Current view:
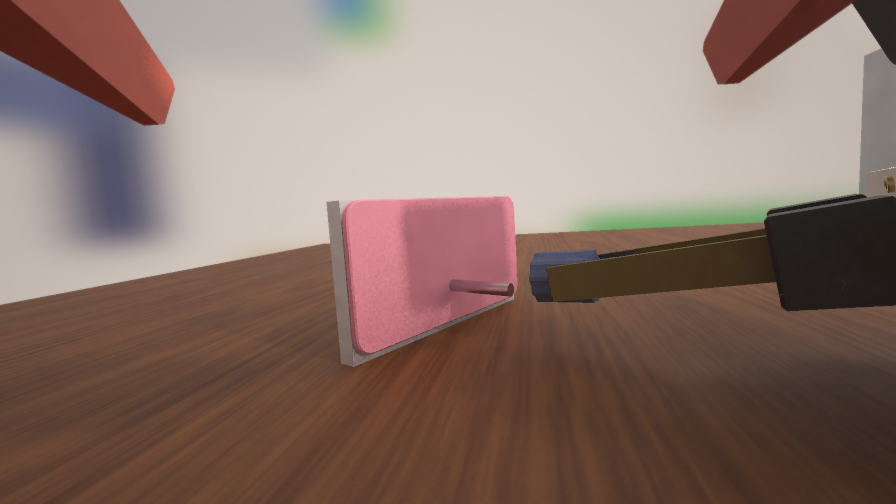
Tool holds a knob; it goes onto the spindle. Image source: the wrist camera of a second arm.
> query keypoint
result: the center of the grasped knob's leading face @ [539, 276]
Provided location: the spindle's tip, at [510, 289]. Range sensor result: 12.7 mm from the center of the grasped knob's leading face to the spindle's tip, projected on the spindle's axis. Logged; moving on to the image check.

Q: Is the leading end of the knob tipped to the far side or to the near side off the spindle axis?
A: Near side
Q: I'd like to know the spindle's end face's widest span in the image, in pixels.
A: 13
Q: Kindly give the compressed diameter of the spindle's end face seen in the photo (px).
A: 7
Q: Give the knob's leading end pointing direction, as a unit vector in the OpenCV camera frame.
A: [-0.82, 0.05, 0.57]
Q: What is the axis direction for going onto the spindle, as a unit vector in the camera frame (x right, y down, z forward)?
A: [-0.79, -0.01, 0.62]
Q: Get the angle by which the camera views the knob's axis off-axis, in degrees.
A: 67
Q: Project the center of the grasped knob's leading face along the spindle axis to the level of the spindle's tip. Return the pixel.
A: [512, 275]
